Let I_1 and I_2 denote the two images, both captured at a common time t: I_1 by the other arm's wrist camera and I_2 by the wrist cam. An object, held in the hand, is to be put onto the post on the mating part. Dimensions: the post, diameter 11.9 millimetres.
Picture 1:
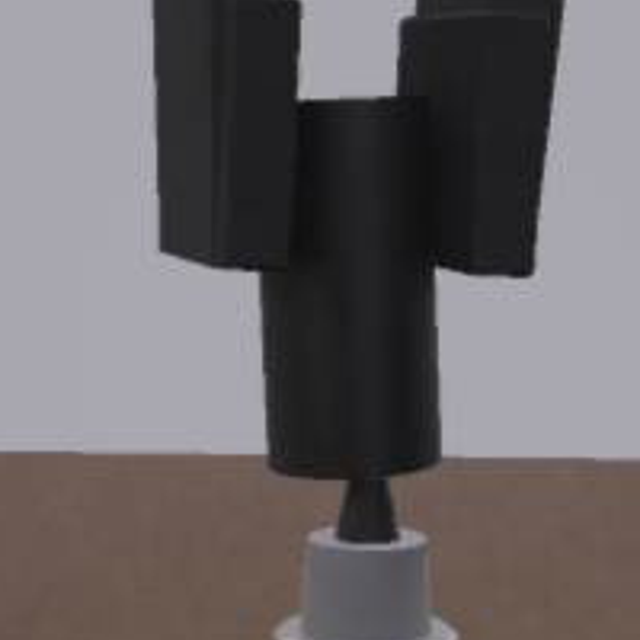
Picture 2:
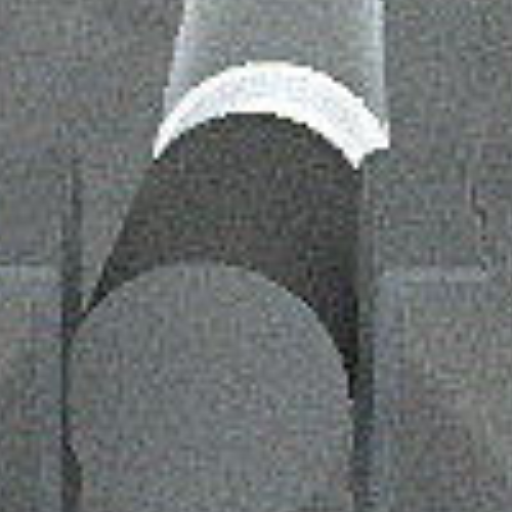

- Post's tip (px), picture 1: x=368, y=476
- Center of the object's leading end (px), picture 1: x=355, y=464
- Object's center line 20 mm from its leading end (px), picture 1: x=345, y=241
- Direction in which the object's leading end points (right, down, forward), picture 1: [0.04, 0.99, 0.12]
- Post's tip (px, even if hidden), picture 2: x=266, y=243
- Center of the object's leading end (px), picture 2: x=253, y=228
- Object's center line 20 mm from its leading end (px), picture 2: x=225, y=327
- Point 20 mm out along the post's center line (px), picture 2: x=258, y=347
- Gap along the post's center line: 1.0 mm
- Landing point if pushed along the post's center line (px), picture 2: x=254, y=224
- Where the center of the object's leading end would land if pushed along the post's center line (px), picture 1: x=355, y=474
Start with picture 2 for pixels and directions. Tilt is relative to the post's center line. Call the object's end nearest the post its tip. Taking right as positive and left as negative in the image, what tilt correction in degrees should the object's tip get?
-3°
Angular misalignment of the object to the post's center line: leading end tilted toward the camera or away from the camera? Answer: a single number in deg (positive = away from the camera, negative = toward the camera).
0
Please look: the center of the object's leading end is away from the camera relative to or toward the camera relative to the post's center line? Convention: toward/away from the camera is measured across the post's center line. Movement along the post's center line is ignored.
Toward
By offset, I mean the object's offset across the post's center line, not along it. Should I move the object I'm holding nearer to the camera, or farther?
I should move it farther.
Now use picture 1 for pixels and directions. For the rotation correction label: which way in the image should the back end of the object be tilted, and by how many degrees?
Right, 3°
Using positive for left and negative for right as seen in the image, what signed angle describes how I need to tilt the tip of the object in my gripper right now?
3°
